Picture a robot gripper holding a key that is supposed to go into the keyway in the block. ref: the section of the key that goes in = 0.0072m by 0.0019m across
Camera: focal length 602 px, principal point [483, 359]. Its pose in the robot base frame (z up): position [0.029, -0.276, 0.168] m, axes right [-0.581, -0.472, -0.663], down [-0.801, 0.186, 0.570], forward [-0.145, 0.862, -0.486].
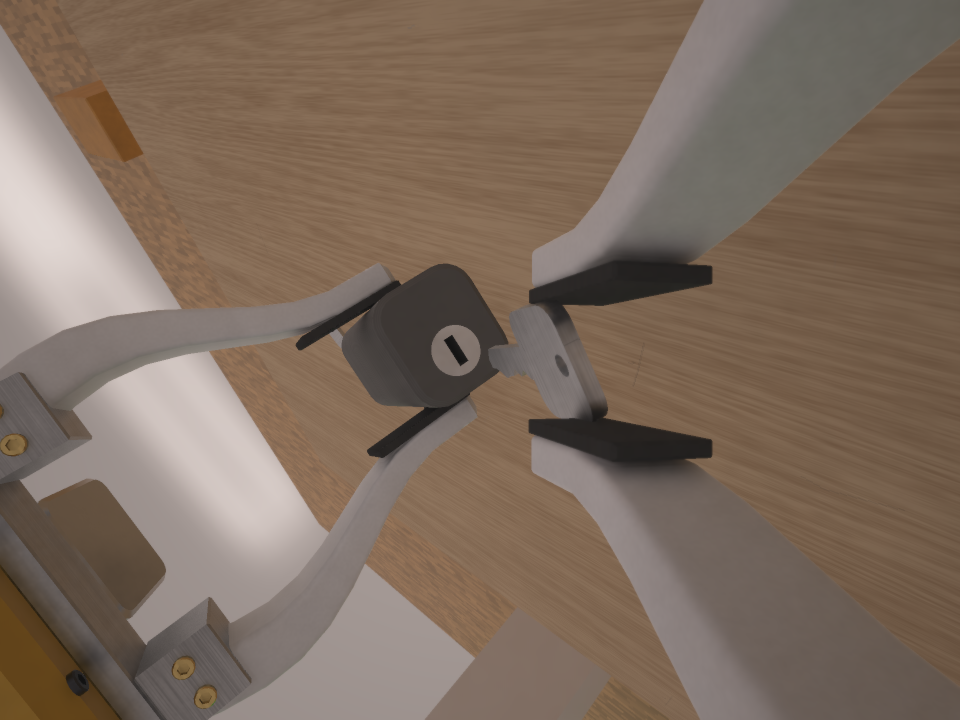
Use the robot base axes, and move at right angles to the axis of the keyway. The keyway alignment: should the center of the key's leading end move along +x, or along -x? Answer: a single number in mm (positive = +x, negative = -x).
5.5
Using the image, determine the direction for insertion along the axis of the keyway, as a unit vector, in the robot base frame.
[0.00, 0.98, -0.20]
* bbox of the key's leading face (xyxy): [489, 355, 500, 367]
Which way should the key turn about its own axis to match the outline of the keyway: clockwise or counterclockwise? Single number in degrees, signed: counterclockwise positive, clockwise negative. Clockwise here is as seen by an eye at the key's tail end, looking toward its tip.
8
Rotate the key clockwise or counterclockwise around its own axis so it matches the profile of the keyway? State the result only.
counterclockwise
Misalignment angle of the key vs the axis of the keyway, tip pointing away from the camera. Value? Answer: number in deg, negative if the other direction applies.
5
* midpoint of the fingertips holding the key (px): [566, 361]
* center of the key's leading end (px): [494, 361]
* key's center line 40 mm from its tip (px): [560, 361]
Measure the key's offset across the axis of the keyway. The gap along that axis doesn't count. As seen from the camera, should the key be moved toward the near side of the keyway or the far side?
near
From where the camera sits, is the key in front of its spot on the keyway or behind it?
behind
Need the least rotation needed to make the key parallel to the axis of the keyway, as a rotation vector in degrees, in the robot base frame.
[6, 0, 0]
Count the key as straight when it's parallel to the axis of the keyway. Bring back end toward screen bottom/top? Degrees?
Toward screen top, 3°
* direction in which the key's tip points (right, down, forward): [-0.26, 0.00, 0.97]
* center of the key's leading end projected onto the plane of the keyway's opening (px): [470, 366]
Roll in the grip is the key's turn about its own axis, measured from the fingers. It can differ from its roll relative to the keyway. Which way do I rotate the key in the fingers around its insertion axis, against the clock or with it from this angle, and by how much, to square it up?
With the clock, 26°
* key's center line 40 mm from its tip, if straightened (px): [577, 346]
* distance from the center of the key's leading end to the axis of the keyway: 5.6 mm
